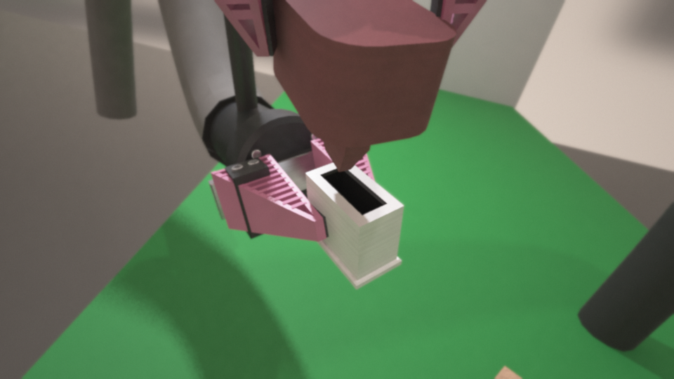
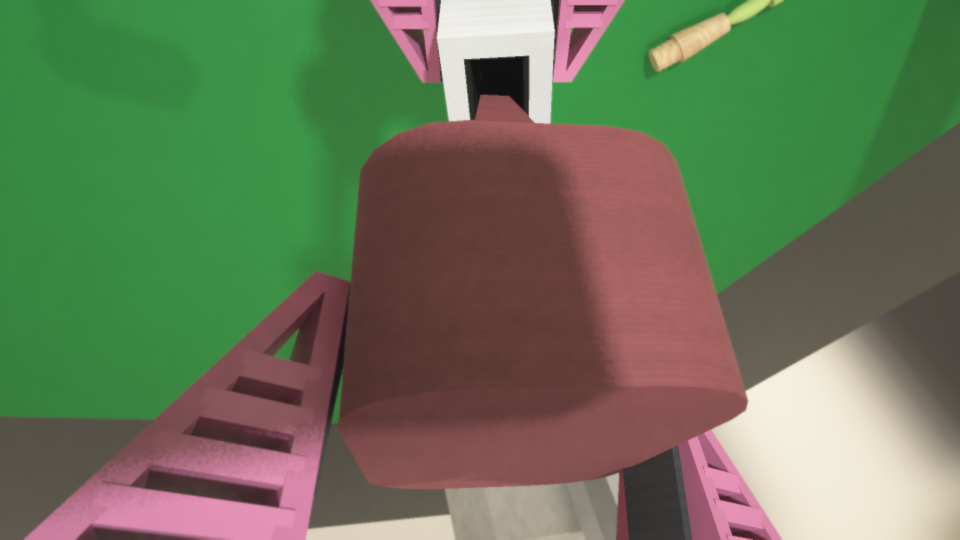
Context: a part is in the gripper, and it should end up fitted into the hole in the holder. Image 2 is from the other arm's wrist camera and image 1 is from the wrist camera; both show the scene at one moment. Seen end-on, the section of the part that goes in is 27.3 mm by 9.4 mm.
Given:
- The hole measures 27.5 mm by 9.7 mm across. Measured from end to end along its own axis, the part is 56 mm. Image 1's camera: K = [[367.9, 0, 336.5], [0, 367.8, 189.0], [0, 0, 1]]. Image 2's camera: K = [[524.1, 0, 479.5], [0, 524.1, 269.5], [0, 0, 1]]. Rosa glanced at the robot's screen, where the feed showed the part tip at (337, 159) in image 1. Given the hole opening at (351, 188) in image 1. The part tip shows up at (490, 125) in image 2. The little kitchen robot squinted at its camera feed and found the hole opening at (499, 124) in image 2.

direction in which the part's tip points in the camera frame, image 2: [-0.05, -0.87, 0.49]
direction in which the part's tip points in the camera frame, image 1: [-0.09, 0.73, 0.68]
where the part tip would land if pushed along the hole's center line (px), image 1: (337, 179)
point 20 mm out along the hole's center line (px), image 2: (500, 197)
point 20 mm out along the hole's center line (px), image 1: (352, 144)

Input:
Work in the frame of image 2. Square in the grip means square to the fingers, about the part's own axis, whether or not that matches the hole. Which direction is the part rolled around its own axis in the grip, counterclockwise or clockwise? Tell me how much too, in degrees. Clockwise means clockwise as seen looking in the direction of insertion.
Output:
25° counterclockwise

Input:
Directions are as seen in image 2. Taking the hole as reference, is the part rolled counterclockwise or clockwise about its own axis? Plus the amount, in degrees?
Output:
10° clockwise

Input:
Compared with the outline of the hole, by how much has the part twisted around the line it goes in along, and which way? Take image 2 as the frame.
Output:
Clockwise, 10°.

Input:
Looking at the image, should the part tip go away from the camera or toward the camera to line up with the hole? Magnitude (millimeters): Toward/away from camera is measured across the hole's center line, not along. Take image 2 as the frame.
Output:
7.6 mm away

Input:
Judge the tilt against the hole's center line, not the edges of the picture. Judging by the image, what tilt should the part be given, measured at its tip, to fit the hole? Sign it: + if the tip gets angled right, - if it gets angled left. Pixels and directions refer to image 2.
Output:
3°

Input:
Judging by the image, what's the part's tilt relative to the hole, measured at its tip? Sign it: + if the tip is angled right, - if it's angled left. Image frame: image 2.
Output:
-3°
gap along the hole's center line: 9.7 mm
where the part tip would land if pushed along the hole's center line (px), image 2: (490, 92)
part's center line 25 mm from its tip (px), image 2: (499, 245)

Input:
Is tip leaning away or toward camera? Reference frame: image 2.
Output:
toward

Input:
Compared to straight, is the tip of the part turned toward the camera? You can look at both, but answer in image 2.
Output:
Yes

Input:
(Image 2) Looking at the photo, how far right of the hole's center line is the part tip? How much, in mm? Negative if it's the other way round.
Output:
-1.8

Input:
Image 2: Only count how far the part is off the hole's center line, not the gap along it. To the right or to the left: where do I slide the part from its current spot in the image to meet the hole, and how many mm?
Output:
To the right, 1.8 mm
